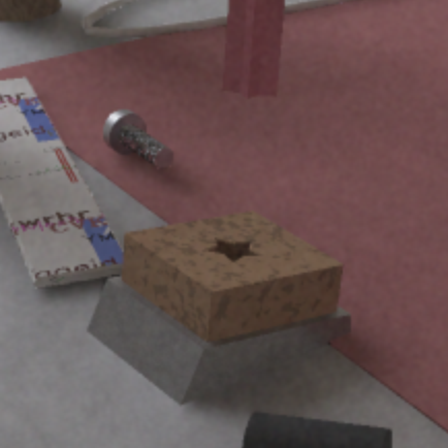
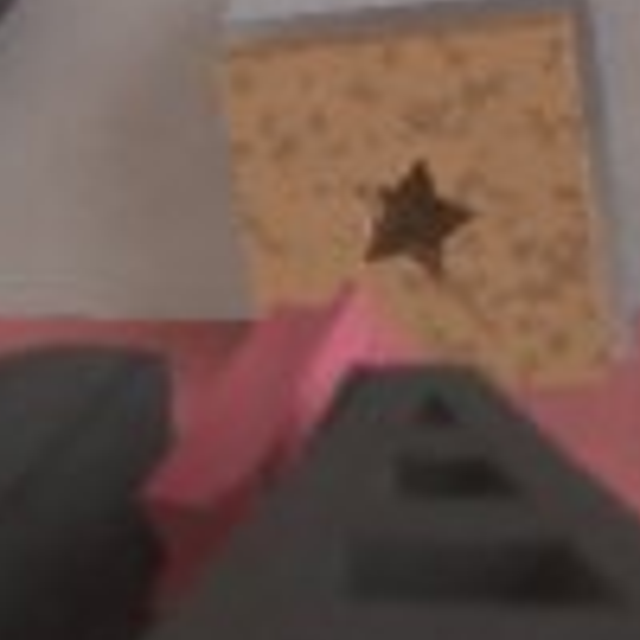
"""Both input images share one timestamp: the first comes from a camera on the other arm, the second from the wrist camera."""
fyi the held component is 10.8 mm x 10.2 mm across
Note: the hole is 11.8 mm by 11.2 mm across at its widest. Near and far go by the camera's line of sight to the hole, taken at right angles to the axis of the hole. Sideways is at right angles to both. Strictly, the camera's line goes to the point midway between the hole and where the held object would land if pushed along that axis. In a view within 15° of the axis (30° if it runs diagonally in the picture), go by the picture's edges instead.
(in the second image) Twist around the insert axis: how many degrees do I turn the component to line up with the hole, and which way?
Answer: 7°, counterclockwise
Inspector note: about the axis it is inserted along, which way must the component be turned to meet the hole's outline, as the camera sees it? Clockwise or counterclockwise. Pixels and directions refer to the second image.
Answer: counterclockwise
